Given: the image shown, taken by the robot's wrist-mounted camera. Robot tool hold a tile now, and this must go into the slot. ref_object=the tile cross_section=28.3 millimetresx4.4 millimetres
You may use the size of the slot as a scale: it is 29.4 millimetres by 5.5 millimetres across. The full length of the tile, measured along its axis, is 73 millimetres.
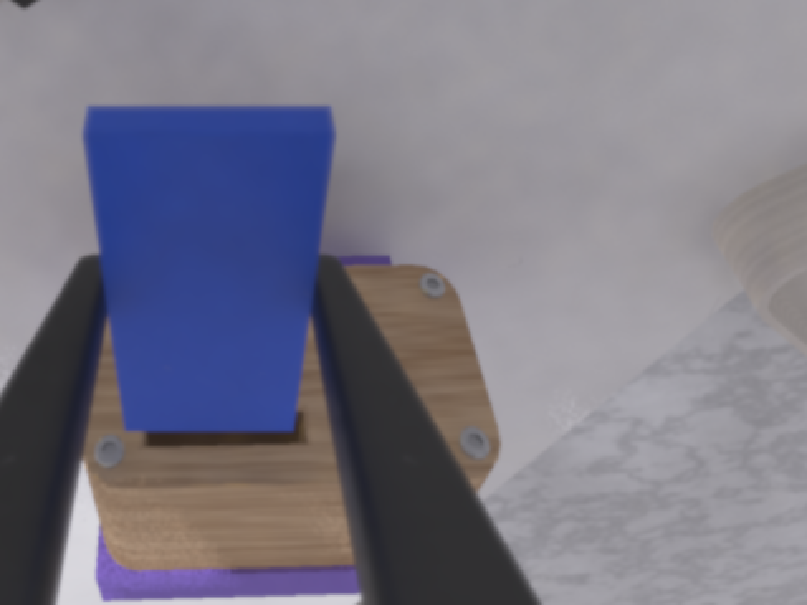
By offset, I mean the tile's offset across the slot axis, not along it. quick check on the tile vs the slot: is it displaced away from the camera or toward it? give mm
toward the camera, 2.5 mm
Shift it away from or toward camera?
Away
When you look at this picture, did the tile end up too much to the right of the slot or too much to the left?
left
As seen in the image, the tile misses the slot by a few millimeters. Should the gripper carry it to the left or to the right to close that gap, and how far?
To the right, 2.8 mm
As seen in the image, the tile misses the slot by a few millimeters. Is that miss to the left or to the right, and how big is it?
To the left, 2.8 mm
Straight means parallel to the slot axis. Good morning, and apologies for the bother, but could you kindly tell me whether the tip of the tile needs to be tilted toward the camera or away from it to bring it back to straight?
Away
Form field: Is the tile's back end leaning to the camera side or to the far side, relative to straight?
The back end leans 2.6° to the far side.
